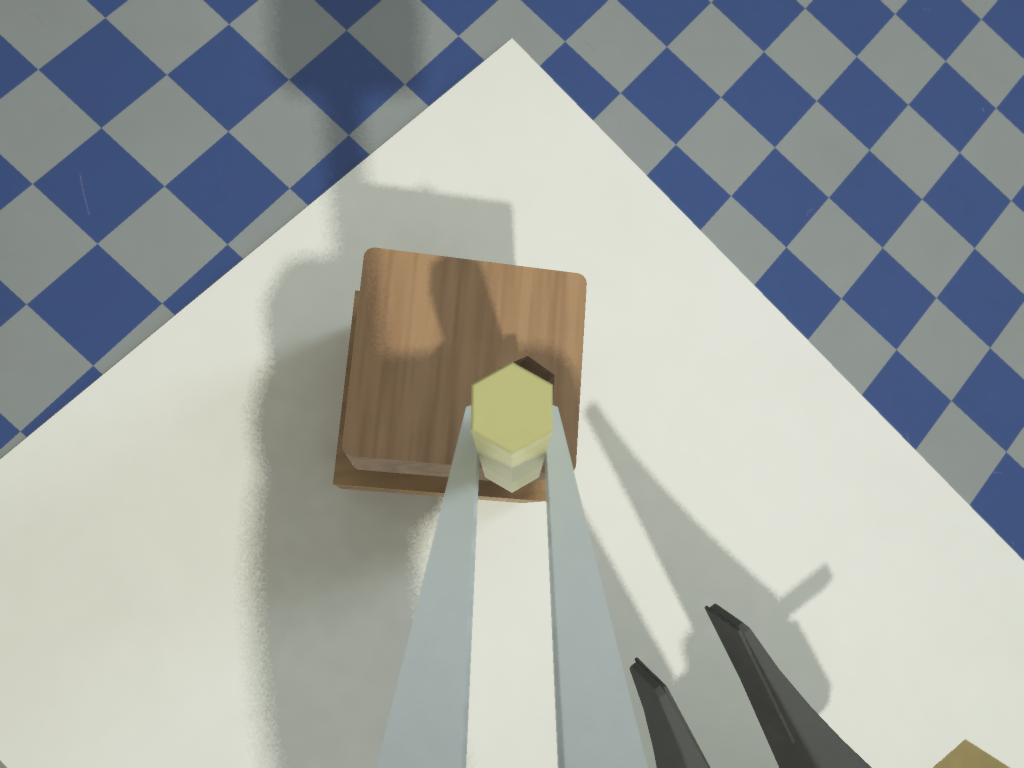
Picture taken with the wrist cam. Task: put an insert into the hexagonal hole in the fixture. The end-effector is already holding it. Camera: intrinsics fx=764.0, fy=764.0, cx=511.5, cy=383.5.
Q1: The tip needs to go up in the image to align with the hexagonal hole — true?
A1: yes
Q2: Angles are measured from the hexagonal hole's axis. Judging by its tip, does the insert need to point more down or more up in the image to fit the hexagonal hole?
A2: up
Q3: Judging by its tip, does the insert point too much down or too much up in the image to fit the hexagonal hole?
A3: down
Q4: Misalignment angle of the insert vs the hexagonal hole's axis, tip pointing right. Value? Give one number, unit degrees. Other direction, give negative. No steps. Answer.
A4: 9
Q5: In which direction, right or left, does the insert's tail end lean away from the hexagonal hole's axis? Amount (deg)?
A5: 9° left
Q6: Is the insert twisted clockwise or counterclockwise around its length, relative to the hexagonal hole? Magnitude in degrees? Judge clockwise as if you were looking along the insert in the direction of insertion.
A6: 4° counterclockwise
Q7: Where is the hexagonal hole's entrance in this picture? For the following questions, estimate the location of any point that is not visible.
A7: (525, 388)
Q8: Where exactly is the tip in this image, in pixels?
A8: (512, 462)
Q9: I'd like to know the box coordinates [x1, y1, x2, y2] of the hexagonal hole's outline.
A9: [495, 357, 554, 420]
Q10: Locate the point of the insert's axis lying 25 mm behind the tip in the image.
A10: (512, 446)
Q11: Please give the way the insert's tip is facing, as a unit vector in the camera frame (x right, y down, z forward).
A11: [0.00, 0.23, 0.97]
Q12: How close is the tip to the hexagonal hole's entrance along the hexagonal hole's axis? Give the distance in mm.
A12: Hard to tell from nearly end-on: roughly 0 to 18 mm. A look from the side would settle it.
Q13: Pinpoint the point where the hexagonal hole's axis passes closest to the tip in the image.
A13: (530, 384)
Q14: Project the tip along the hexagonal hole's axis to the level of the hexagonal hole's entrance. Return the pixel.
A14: (507, 463)
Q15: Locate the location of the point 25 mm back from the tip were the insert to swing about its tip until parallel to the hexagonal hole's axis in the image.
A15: (530, 454)
